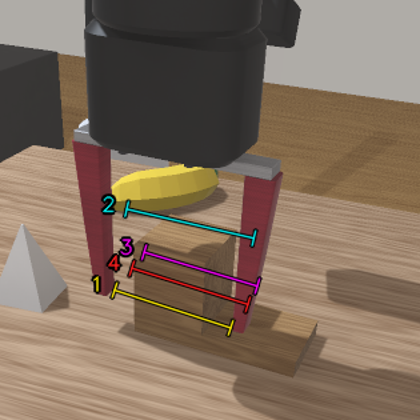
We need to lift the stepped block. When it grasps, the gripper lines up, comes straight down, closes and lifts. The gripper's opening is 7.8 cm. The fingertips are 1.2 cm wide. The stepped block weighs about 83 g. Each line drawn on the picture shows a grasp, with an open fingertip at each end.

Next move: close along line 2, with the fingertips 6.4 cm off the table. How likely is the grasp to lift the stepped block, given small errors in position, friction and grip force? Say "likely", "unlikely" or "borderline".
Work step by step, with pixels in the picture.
Open fingertips: (126, 209) and (253, 238)
Way in: clear.
Between the pads: nothing. They close 0.7 cm short of it.
Answer: unlikely
